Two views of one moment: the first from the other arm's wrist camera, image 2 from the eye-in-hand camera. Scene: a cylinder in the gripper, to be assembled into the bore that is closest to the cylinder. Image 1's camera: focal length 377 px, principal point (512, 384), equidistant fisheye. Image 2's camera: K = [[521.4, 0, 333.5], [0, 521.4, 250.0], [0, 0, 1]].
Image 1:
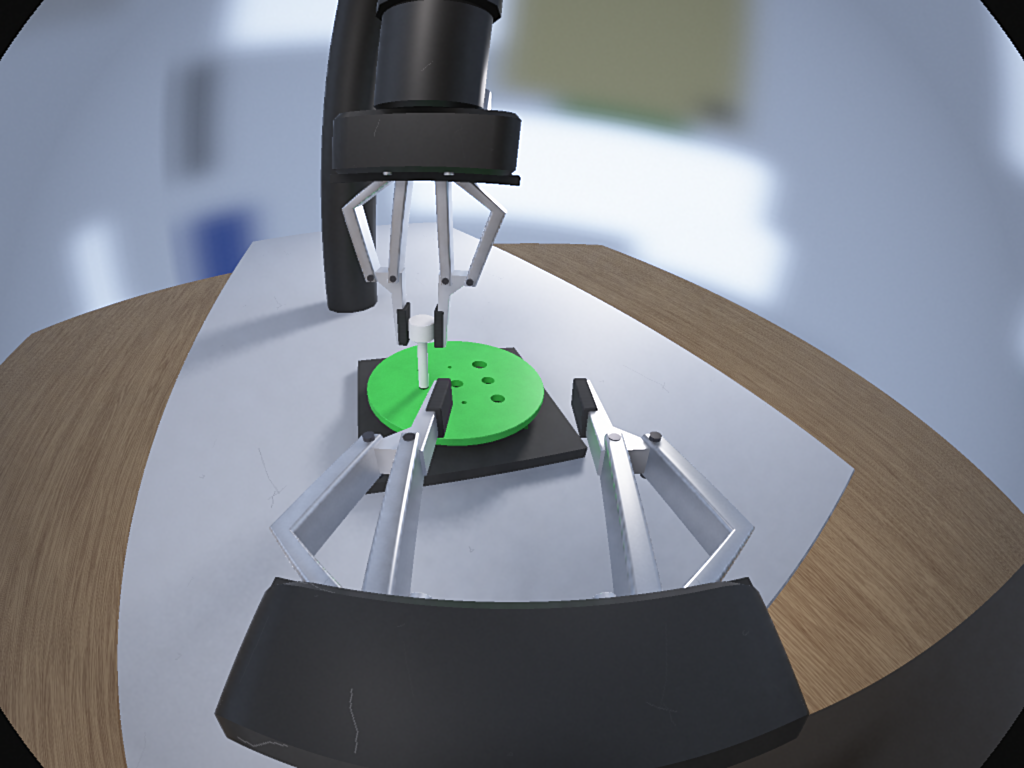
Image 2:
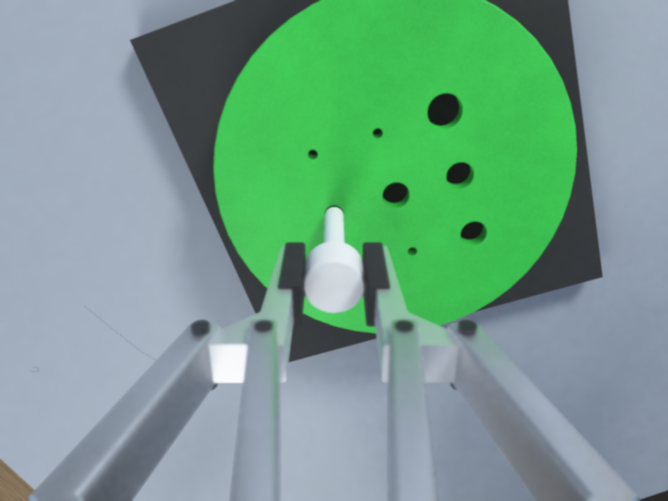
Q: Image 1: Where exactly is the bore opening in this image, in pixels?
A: (423, 386)

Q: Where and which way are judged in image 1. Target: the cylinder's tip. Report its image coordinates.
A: (423, 385)

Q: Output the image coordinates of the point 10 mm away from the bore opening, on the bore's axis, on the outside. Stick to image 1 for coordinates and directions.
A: (423, 375)

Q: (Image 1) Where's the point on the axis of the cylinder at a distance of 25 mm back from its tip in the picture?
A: (422, 356)

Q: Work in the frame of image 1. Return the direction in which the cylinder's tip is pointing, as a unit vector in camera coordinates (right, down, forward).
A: [-0.10, 0.82, 0.56]

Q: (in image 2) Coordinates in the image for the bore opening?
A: (334, 214)

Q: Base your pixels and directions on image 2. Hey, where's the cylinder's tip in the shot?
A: (334, 215)

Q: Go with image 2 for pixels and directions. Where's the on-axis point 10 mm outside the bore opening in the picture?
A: (334, 224)

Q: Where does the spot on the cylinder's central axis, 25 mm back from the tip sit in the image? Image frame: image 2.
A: (334, 244)

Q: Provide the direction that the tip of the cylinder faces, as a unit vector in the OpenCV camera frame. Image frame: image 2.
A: [0.00, -0.46, 0.89]

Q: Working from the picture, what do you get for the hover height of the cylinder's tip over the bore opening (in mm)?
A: 1.4 mm

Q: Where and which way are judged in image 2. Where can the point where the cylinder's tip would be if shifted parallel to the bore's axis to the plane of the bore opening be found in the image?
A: (334, 214)

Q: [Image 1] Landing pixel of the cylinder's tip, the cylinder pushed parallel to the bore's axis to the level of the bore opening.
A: (423, 387)

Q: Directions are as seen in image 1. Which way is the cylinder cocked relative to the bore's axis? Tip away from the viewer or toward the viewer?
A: Away

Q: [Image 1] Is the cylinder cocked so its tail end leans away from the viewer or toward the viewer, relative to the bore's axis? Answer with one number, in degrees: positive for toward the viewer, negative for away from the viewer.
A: +2
